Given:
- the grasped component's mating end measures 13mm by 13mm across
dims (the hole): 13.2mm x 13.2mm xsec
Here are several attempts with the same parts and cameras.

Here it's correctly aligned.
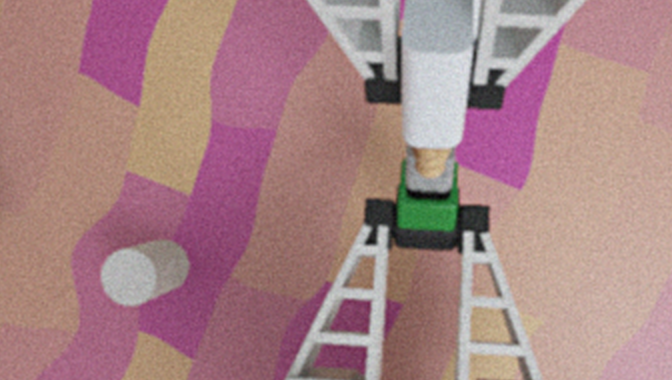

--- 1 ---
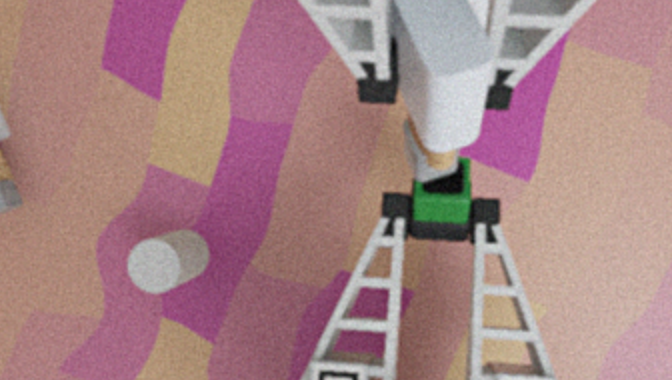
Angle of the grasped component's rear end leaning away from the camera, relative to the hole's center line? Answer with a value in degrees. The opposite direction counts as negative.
-7
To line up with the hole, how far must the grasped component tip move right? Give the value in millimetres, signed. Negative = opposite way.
4.4
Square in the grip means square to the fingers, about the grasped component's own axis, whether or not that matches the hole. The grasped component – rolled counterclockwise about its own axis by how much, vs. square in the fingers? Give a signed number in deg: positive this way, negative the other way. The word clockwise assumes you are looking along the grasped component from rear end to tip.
24
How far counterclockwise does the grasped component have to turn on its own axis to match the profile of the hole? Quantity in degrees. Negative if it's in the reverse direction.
-24
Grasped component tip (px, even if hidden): (430, 159)
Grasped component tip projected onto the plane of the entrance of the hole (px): (428, 182)
